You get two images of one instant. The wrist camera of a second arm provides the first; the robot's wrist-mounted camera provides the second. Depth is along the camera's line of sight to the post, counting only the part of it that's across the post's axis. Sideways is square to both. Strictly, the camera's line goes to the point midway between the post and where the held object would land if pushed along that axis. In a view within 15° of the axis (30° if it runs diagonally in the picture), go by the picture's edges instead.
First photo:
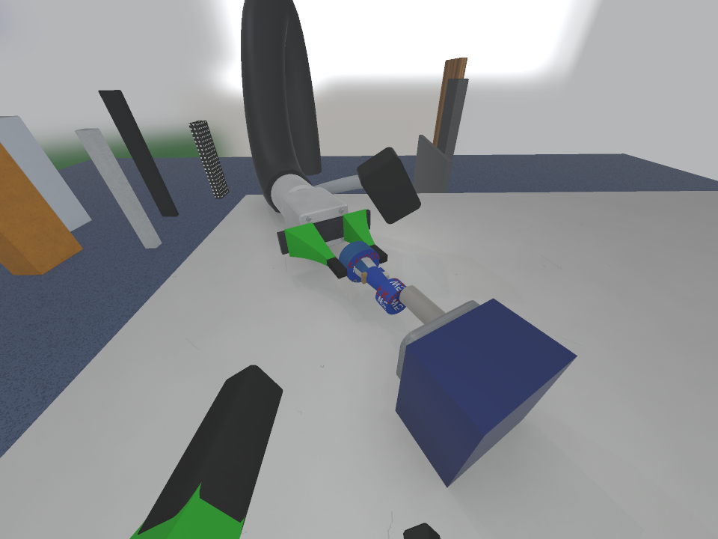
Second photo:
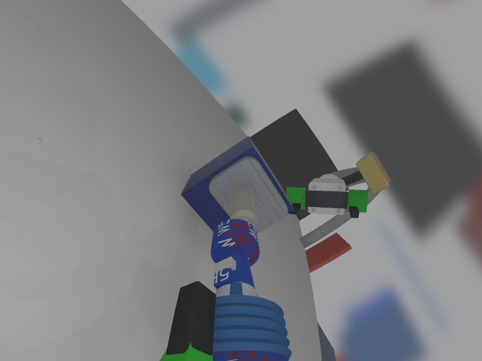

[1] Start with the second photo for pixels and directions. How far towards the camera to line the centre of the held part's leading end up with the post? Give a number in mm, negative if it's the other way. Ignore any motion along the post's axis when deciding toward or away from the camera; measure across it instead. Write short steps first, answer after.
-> The second photo: leading end at (234, 236), post at (243, 223)
The first photo: leading end at (399, 302), post at (405, 292)
Let g be the gap along the axis, d the offset away from the second photo's camera, and s the offset to the right in the second photo
s ≈ -4.6 mm
In the second photo it looks 6.1 mm out along the axis: 0.57 g + 0.82 d + 0.03 s = 6.1
In the first photo it looks -1.5 mm out along the axis: 0.84 g + 0.06 d + 0.54 s = -1.5
Solving: g = 0.7 mm, d = 7.1 mm
So: 7.1
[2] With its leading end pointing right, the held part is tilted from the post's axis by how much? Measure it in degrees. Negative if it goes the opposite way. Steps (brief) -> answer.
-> Leading end at (234, 236)
50 mm back along its center line: (236, 329)
If it were straight, that would be at (236, 329)
The difference has a component of 0.2 px left
At about 3.19 px/mm, that's 0.2 / 3.19 = 0.1 mm
Its back end leans asin(0.1 / 50) = 0° that way
So: 0
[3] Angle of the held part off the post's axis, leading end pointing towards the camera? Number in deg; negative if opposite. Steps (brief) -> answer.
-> If it were straight, the held part would be seen about 38° from end-on
It's seen about 38° from end-on
Its back end leans 38 - 38 = 0°
So: 0
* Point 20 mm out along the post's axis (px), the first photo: (387, 275)
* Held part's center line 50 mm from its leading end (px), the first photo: (361, 264)
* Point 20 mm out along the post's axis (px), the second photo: (246, 251)
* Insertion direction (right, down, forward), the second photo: [-0.03, -0.38, 0.92]
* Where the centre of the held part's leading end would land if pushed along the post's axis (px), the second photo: (234, 236)
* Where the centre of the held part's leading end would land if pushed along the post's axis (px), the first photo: (400, 302)
